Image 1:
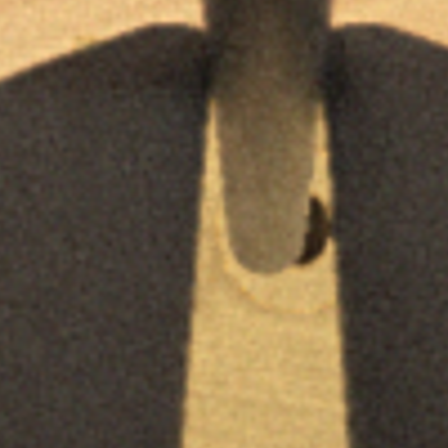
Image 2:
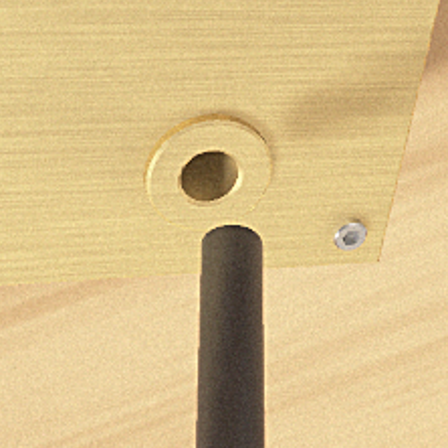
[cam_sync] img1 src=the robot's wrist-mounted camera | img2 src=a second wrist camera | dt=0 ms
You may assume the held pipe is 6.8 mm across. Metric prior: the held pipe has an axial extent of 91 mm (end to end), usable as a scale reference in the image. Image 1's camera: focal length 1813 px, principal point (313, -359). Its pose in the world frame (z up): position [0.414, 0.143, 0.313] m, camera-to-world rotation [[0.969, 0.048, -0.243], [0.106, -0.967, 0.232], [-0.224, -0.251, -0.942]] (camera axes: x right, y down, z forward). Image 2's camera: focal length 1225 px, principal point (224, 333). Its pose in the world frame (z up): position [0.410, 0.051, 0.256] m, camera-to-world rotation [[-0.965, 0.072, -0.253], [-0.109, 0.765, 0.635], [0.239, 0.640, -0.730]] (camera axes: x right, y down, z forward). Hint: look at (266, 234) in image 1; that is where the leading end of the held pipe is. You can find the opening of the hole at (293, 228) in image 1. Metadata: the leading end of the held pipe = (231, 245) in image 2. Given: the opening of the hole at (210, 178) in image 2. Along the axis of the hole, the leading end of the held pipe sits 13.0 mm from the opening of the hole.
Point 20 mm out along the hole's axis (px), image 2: (253, 282)
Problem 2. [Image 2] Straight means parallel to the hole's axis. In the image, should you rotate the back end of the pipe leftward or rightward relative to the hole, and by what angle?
Rightward, 17°
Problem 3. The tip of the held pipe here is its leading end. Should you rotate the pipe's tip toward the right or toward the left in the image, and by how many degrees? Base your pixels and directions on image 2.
Toward the left, 17°
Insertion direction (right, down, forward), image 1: [0.22, 0.25, 0.94]
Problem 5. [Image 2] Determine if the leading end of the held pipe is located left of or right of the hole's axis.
Left
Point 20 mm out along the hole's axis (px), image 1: (238, 241)
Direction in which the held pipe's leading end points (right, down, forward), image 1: [-0.02, 0.45, 0.89]
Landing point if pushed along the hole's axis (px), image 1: (300, 226)
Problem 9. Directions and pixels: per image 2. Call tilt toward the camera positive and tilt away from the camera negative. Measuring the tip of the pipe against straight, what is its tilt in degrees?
+7°
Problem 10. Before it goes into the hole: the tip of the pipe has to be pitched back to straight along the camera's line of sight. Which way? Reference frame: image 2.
Away from the lens
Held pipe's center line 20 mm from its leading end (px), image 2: (230, 396)
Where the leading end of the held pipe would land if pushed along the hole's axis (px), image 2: (205, 180)
